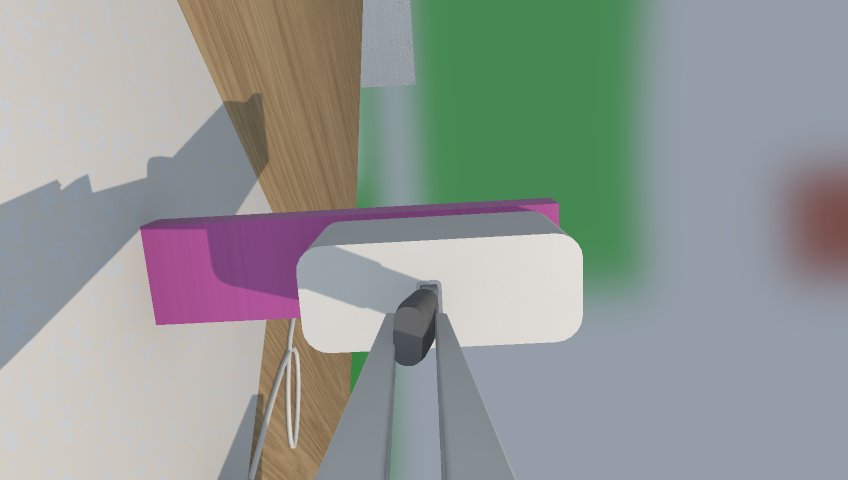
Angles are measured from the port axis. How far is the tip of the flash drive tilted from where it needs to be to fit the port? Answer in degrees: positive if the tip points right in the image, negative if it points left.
+7.5°

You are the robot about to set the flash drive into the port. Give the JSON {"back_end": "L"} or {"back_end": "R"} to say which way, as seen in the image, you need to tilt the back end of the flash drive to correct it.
{"back_end": "R"}

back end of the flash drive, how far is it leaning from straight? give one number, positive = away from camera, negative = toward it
-10.3°

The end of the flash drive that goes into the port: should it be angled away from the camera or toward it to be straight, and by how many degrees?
Toward the camera, 10.3°

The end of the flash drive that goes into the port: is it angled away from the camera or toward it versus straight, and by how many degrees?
Away from the camera, 10.3°

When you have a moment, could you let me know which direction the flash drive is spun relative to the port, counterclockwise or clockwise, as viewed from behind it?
Clockwise
